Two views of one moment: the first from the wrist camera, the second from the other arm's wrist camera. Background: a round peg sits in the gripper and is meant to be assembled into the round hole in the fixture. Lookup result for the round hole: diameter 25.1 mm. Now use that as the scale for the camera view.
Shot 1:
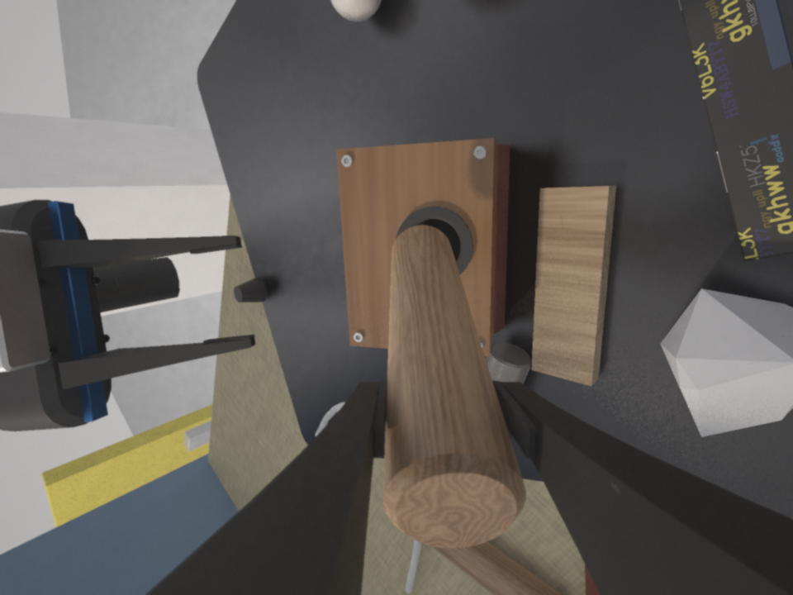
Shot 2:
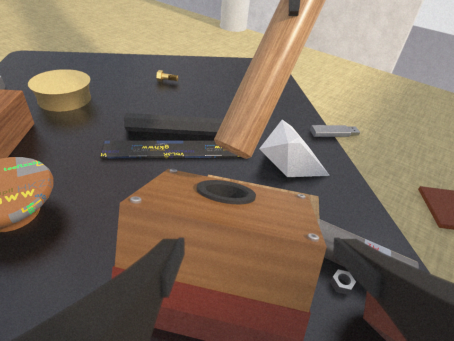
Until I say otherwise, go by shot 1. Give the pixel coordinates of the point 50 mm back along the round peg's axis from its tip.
[430, 318]

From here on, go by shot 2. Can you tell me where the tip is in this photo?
[231, 151]

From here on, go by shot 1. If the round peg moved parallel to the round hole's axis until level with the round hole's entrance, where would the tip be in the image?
[433, 244]

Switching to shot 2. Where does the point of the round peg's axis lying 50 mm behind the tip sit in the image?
[268, 73]

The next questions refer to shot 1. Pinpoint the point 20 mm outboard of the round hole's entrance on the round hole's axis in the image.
[423, 253]

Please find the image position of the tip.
[421, 252]

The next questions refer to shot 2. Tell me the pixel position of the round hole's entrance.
[226, 189]

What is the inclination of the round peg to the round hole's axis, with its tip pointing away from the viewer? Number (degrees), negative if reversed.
-15

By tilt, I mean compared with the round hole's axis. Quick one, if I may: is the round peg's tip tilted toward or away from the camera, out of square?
Toward

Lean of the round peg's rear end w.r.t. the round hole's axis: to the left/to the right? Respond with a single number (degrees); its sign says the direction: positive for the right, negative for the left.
16

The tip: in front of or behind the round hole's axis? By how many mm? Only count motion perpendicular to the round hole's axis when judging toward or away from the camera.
0 mm

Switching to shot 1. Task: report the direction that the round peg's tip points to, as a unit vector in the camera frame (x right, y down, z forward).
[0.00, -0.48, 0.88]

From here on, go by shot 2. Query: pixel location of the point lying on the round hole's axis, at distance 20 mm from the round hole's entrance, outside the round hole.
[232, 157]

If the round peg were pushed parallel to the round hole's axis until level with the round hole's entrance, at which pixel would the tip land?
[224, 189]

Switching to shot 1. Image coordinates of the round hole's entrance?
[432, 246]

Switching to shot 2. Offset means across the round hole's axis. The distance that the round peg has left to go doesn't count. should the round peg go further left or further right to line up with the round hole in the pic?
further right
